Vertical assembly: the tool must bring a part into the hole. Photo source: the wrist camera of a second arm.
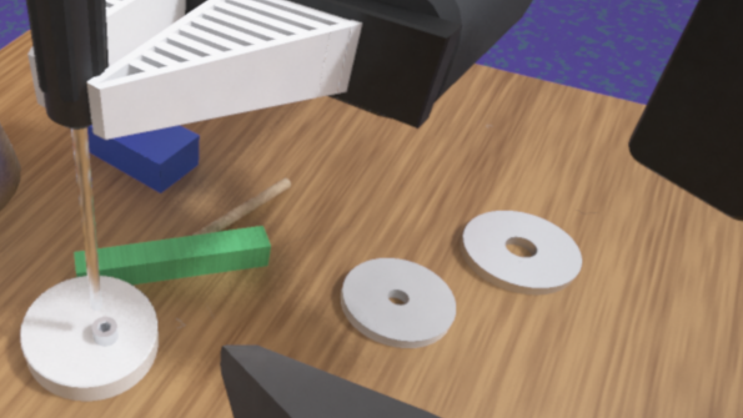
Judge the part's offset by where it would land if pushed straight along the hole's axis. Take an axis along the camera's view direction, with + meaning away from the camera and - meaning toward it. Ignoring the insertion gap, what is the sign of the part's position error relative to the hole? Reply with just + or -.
+

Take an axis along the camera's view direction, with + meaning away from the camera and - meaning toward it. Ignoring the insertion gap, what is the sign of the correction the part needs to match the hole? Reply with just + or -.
-

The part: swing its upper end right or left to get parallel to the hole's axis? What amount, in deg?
2° left

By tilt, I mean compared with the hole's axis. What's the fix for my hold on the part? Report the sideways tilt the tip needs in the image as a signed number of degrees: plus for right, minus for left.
2°

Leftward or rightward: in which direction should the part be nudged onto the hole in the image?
Rightward

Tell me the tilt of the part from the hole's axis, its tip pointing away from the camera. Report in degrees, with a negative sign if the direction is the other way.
3

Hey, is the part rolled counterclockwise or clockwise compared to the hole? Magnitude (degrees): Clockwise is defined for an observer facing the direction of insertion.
Hard to tell from this view: probably between 11° clockwise and 22° counterclockwise. I'd look again from closer, or from another side.
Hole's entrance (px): (104, 326)
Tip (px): (96, 307)
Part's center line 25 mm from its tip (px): (91, 256)
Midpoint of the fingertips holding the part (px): (66, 96)
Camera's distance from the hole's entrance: 20.5 cm
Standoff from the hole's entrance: 9 mm
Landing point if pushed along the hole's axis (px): (99, 323)
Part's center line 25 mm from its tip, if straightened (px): (87, 253)
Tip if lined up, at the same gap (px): (101, 310)
